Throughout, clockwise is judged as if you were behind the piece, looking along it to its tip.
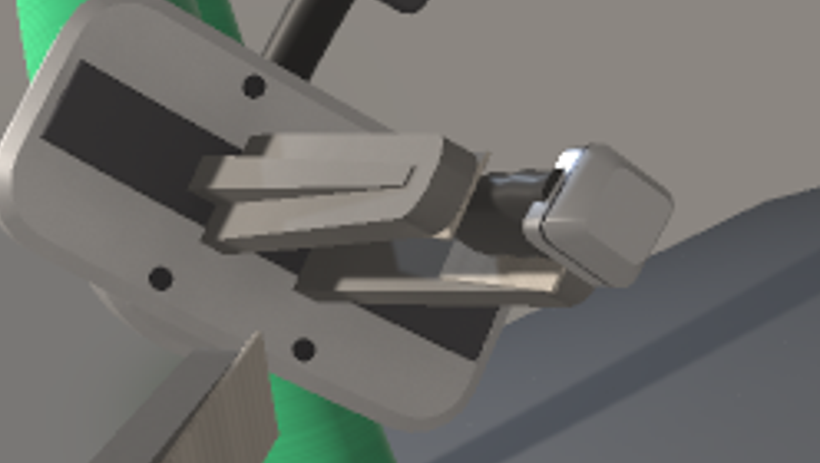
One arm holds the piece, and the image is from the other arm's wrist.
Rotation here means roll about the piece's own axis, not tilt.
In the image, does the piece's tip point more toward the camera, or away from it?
Toward
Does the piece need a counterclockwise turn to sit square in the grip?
No
